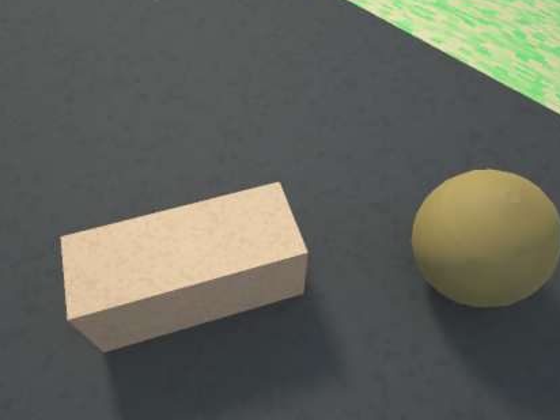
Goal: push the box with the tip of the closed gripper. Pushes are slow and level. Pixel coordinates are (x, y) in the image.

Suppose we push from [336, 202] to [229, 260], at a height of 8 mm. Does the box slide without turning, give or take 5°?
Yes
